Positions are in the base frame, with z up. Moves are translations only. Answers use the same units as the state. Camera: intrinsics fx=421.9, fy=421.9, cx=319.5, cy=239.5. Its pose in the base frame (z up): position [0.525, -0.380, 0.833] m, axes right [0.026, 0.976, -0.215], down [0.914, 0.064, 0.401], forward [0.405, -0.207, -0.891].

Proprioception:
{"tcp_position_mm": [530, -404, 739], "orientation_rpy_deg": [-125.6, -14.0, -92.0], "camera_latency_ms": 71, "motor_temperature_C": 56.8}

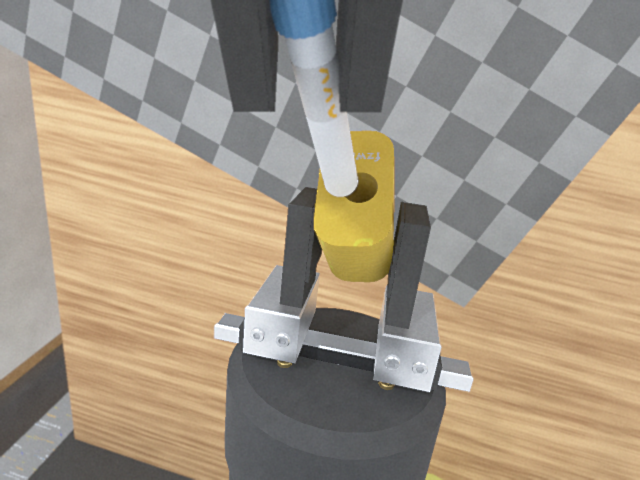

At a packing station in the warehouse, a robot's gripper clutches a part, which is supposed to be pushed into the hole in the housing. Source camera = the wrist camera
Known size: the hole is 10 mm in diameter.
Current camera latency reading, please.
71 ms

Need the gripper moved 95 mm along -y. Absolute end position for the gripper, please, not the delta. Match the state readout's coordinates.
[530, -499, 739]

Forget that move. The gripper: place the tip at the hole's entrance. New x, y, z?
[531, -399, 739]
